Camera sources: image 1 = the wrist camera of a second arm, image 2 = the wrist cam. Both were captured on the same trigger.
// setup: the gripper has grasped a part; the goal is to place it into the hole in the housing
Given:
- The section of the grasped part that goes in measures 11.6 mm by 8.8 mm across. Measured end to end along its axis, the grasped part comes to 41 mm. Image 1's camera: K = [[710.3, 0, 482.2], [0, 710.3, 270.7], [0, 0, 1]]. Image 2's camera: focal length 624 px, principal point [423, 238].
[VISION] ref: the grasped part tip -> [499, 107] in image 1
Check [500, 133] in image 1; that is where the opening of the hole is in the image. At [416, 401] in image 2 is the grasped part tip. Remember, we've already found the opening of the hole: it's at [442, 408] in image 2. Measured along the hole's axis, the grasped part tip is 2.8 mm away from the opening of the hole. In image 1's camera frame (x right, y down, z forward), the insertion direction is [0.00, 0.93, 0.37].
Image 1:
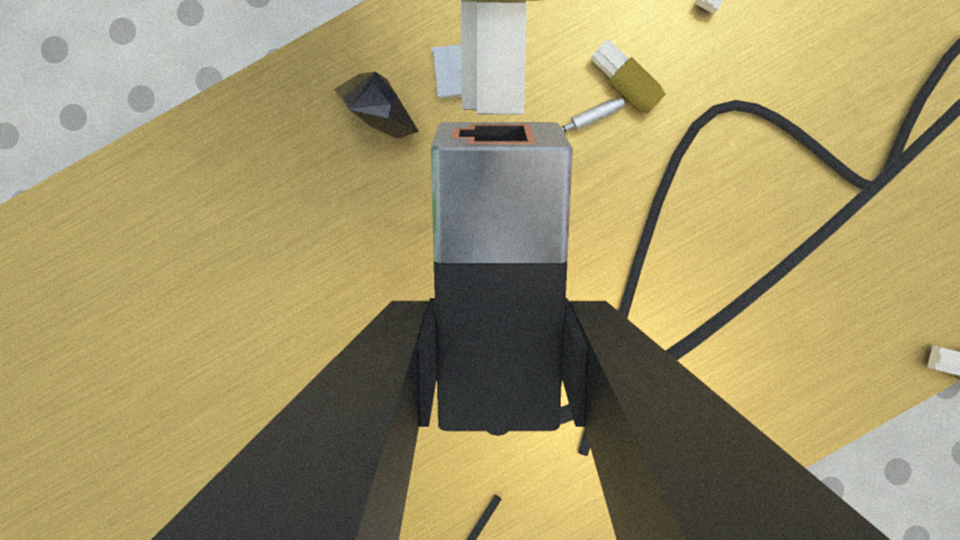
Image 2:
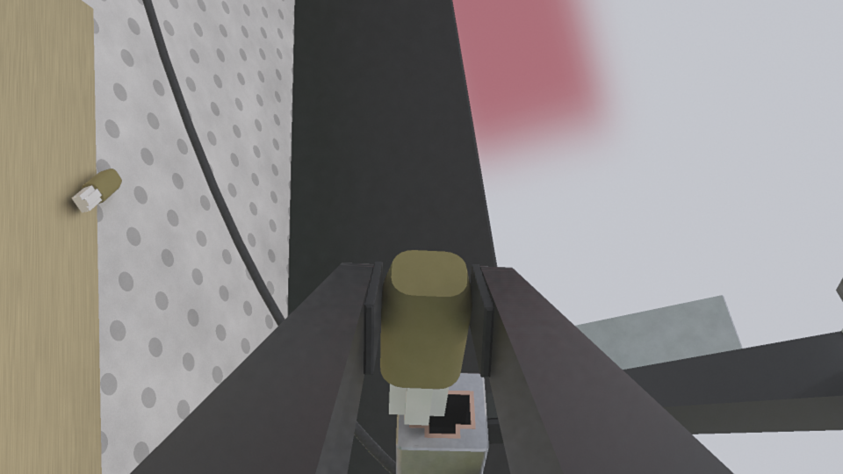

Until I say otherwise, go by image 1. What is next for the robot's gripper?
Move the part 0.56 cm towards the camera. Then push it straight in.
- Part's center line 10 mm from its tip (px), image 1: [500, 36]
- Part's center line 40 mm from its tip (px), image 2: [428, 278]
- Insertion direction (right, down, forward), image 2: [-0.03, 0.70, 0.71]
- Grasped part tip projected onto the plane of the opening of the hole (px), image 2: [416, 408]
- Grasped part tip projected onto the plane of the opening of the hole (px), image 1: [499, 126]
